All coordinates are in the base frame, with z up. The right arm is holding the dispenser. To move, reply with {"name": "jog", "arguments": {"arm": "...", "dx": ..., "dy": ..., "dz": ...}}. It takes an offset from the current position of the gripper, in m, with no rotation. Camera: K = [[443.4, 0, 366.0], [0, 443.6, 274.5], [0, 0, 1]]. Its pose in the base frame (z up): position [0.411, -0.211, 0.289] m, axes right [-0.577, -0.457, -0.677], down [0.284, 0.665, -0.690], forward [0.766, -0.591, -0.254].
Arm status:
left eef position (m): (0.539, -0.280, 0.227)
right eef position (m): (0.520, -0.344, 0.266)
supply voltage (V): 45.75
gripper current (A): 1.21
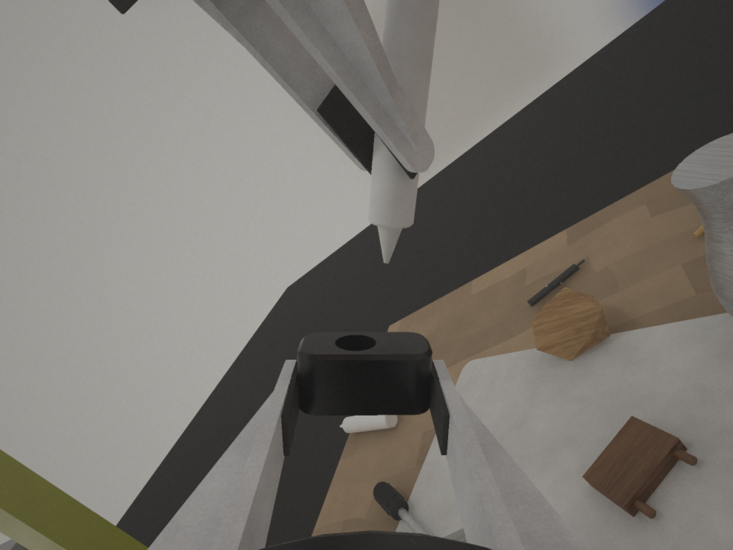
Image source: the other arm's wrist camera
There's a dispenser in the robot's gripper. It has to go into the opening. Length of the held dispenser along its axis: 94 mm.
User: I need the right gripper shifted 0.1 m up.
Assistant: {"name": "jog", "arguments": {"arm": "right", "dx": 0.000, "dy": 0.000, "dz": 0.100}}
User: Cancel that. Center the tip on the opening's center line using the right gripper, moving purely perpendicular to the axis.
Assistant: {"name": "jog", "arguments": {"arm": "right", "dx": -0.022, "dy": 0.036, "dz": 0.011}}
